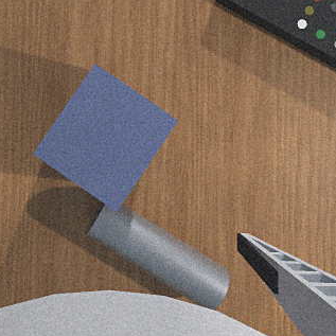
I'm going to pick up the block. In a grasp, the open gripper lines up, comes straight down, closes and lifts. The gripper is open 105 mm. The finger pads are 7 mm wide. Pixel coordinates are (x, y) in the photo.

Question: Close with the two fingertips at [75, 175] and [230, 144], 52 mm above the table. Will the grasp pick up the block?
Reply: No.
